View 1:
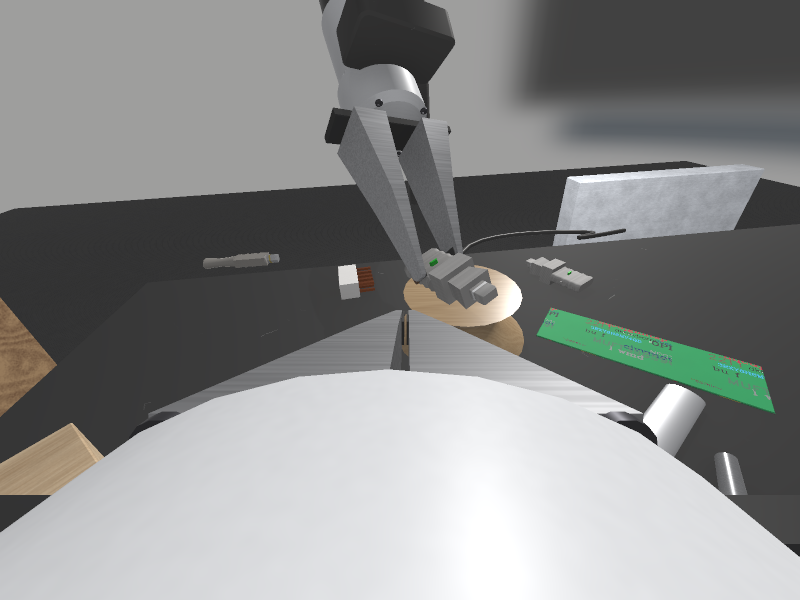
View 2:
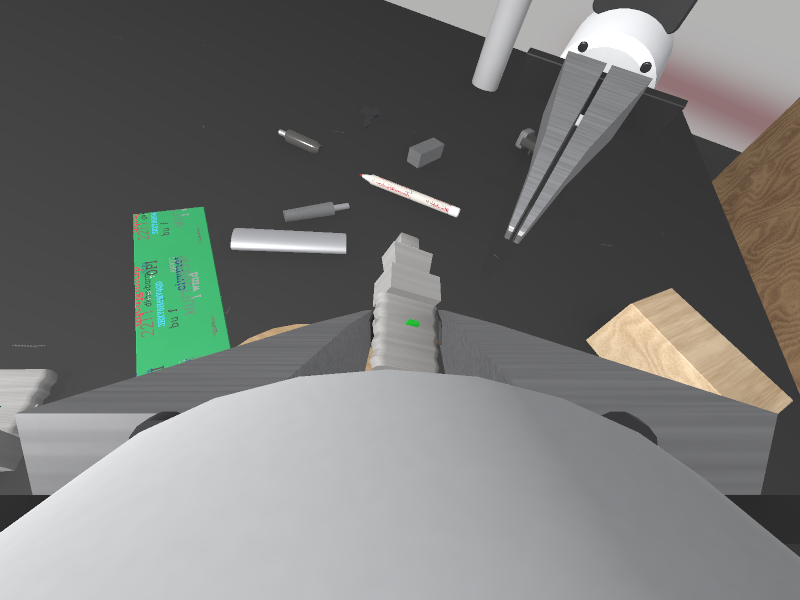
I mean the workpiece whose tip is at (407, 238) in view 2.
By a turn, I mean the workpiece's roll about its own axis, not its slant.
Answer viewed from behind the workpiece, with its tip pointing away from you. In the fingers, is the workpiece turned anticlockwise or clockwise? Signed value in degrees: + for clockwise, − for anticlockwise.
+27.7
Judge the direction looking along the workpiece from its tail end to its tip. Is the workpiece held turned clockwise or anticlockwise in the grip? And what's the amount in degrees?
27.7° clockwise
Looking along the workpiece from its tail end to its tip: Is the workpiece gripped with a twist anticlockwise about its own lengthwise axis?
No
